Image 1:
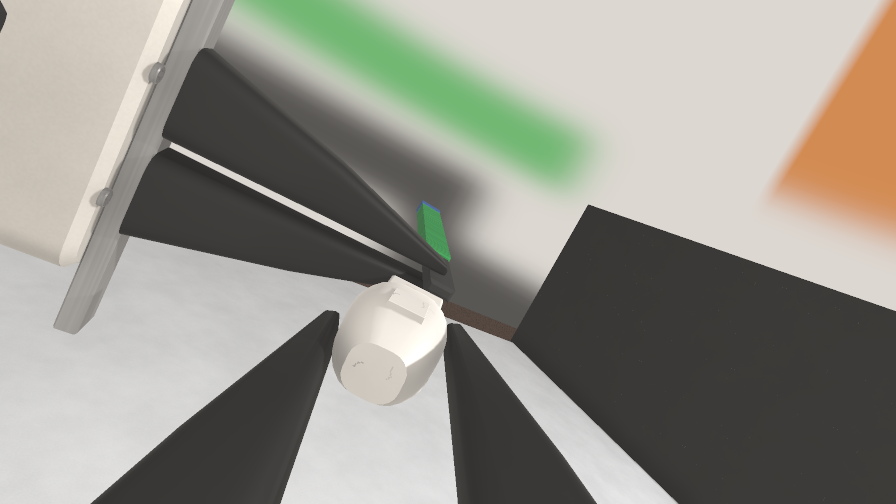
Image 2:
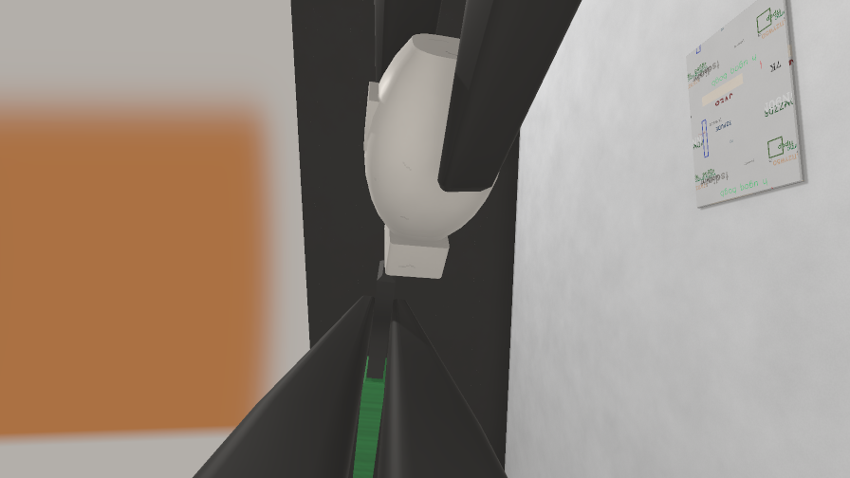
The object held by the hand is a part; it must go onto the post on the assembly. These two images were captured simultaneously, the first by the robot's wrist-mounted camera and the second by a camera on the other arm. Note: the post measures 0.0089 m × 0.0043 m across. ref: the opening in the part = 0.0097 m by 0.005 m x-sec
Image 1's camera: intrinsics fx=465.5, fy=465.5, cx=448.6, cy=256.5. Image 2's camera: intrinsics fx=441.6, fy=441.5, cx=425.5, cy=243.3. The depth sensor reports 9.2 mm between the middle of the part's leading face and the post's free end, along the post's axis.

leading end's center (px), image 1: [410, 303]
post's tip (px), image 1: [439, 291]
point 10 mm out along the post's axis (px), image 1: [441, 304]
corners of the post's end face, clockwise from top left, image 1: [431, 283], [450, 293], [447, 299], [428, 288]
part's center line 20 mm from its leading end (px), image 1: [395, 331]
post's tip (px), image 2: [387, 267]
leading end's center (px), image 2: [411, 251]
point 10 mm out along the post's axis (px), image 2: [392, 230]
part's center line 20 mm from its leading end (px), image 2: [427, 169]
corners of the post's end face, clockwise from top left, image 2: [384, 259], [393, 261], [391, 275], [382, 274]
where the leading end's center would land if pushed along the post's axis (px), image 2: [406, 287]
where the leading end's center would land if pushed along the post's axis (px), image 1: [410, 291]
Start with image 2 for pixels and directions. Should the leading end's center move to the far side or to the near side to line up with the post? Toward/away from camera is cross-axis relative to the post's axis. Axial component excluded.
far side
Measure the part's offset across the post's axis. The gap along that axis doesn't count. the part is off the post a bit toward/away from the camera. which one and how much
toward, 7.5 mm
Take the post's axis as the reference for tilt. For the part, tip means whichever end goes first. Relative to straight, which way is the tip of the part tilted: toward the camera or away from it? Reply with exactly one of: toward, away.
away
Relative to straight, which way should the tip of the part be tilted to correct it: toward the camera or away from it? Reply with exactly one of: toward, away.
toward
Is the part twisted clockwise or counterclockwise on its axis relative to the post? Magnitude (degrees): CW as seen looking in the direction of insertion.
6° counterclockwise
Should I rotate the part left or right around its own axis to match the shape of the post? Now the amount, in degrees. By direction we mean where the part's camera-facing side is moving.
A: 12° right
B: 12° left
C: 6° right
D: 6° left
D
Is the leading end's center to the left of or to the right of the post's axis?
right
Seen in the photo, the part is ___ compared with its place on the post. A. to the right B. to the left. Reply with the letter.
A
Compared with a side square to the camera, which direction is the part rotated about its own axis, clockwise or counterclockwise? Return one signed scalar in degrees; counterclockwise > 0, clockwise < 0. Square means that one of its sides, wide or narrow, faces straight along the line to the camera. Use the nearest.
10
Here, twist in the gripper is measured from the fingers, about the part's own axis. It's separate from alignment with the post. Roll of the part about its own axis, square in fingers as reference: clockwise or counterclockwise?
clockwise
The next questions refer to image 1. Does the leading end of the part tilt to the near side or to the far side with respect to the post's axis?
far side
